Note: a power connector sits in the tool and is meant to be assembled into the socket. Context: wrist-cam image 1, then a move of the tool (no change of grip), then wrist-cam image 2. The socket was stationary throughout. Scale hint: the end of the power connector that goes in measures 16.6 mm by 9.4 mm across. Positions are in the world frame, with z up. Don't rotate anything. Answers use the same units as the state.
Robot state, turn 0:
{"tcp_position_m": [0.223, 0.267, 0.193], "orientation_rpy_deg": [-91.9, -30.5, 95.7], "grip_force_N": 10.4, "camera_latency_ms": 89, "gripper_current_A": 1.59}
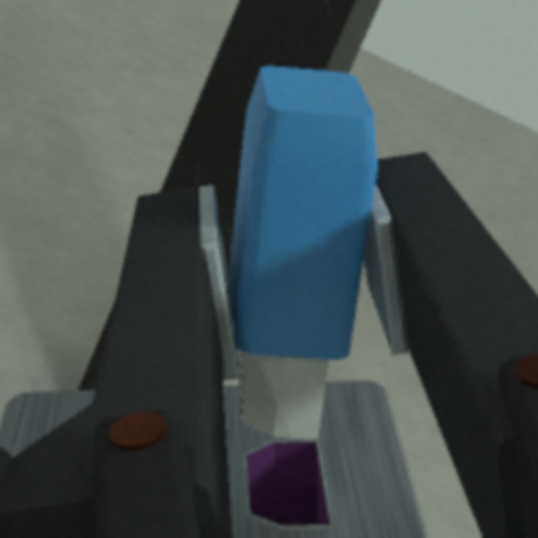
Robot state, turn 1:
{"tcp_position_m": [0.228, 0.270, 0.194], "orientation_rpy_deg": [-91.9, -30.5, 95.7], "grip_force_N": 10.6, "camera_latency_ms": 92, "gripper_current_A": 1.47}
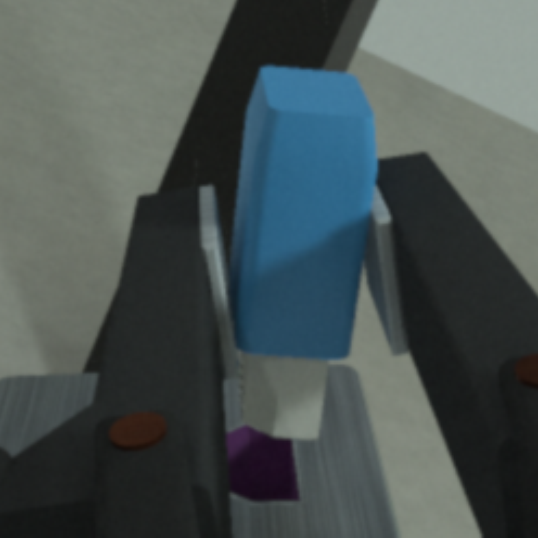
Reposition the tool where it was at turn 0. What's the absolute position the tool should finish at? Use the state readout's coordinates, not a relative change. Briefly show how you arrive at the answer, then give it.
Now at [0.228, 0.270, 0.194]
Move by [-0.005, -0.003, -0.001]
x: 0.228 - 0.005 = 0.223
y: 0.270 - 0.003 = 0.267
z: 0.194 - 0.001 = 0.193
Answer: [0.223, 0.267, 0.193]
